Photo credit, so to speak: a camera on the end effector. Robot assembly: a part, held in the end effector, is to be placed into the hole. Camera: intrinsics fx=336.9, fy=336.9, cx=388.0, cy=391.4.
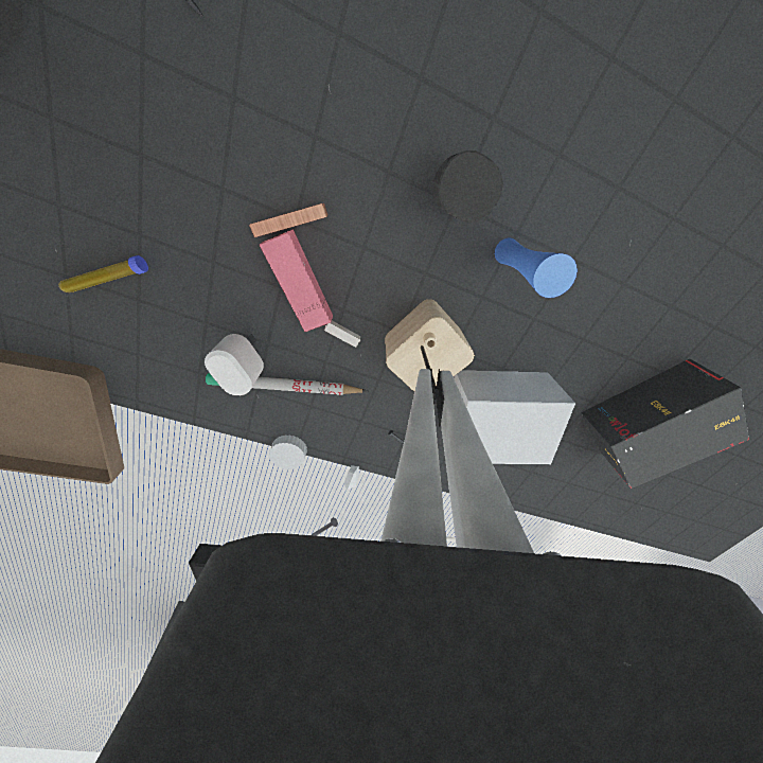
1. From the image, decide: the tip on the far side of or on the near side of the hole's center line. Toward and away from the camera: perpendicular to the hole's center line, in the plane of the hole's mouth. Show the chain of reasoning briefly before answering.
Tip at [421, 345], hole at [431, 343]
Gap along the axis ≈ 2.3 mm
Pushed straight in, it lands at [421, 343]
Its miss has a component of 3.1 px to the near side
Scale that way ≈ 1.39 px/mm
Offset = 3.1 / 1.39 = 2.2 mm
Answer: near side
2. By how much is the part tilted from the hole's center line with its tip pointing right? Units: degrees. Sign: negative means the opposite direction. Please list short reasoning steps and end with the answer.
Tip at [421, 345]
50 mm back along its center line: [432, 383]
If it were straight, that would be at [432, 384]
The difference has a component of 1.1 px right
At about 1.92 px/mm, that's 1.1 / 1.92 = 0.6 mm
Its tail end leans asin(0.6 / 50) = 1° that way, so its tip points left
Answer: -1
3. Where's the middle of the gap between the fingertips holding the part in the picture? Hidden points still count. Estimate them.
[433, 381]
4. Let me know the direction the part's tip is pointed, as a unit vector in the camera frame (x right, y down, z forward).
[-0.04, -0.52, 0.85]
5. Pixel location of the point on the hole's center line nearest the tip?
[431, 345]
